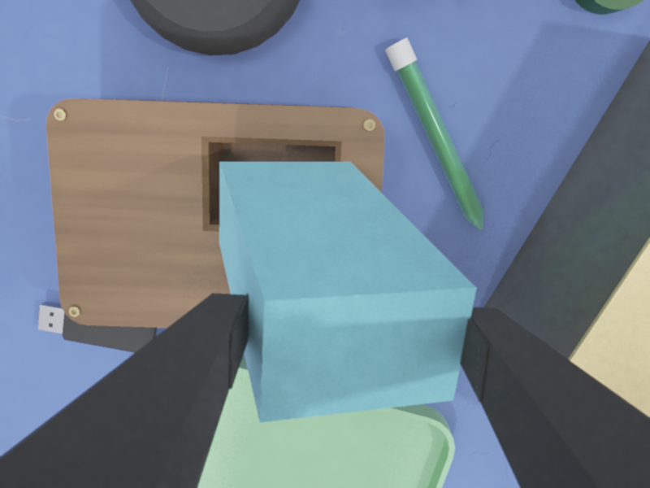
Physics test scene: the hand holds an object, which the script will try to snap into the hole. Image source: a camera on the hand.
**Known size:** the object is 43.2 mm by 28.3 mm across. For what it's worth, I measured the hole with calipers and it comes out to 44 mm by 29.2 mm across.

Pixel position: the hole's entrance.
[270, 187]

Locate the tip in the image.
[284, 202]

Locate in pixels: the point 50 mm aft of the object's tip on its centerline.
[321, 270]

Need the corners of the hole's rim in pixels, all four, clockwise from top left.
[207, 142], [335, 146], [332, 230], [208, 225]

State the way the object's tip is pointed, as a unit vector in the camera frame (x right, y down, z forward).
[-0.25, -0.41, 0.88]

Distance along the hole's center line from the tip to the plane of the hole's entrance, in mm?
Unclear from nearly end-on: probably 0 to 20 mm. A look from the side would help.

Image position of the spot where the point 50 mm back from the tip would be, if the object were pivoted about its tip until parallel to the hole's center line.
[270, 236]

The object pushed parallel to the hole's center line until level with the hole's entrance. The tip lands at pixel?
[286, 198]

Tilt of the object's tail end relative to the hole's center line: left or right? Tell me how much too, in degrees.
Right, 15 deg

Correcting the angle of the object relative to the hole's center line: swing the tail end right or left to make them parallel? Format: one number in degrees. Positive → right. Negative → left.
-15

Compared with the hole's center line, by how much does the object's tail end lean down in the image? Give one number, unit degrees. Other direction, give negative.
11

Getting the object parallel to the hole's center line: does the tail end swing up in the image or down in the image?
Up

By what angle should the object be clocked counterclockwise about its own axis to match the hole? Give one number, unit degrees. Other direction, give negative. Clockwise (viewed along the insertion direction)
1

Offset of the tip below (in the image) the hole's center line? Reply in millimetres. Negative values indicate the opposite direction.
4.0

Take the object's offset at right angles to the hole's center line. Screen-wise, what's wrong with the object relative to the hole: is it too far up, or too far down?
It's too far down on the screen.
